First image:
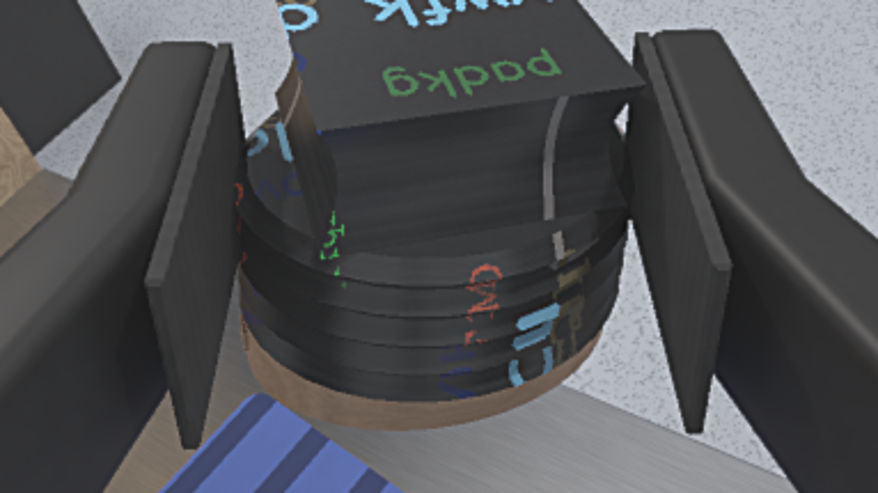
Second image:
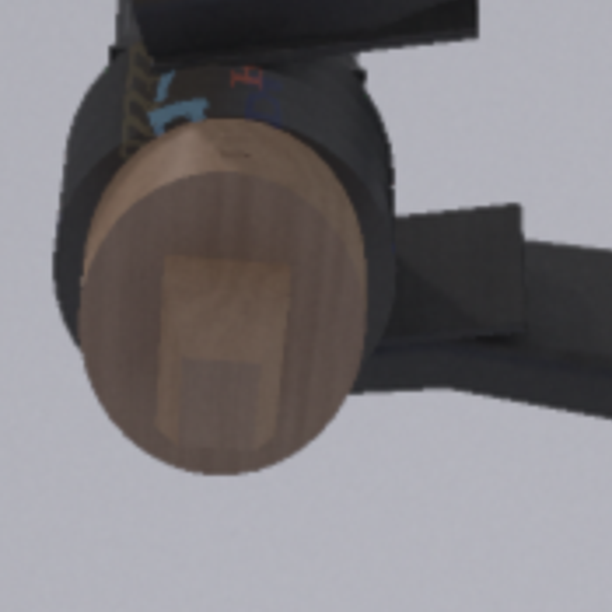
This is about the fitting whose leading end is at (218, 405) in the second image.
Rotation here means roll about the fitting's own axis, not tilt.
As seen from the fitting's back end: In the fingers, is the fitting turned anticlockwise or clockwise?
Anticlockwise
